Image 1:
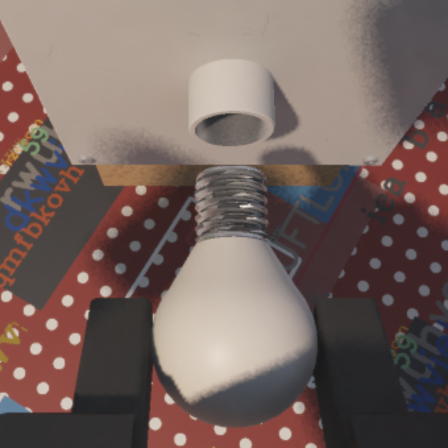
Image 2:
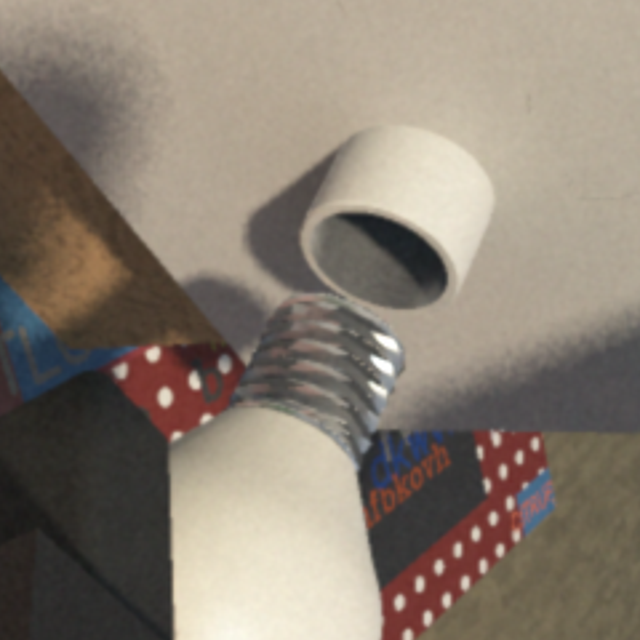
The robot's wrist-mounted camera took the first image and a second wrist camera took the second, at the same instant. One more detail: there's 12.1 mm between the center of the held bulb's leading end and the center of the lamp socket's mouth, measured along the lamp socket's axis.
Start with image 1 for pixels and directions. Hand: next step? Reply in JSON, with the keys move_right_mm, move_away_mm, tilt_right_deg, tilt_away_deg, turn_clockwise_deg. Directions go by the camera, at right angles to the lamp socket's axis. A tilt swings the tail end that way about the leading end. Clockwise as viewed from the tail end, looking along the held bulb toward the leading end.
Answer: {"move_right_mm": 0.4, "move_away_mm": 0.0, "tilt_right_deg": 0, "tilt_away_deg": 0, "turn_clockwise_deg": 0}
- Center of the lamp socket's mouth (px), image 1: [231, 130]
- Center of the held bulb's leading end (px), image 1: [230, 177]
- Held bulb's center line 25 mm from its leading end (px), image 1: [232, 281]
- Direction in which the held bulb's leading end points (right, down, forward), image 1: [0.00, -0.96, 0.28]
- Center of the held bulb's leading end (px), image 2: [340, 335]
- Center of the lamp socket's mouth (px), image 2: [377, 262]
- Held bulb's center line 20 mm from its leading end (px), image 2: [274, 473]
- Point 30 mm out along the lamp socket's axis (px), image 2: [283, 460]
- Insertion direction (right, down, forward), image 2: [0.44, -0.79, 0.43]
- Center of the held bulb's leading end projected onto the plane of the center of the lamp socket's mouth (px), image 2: [375, 260]
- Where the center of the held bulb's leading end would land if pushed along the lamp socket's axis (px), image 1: [230, 130]
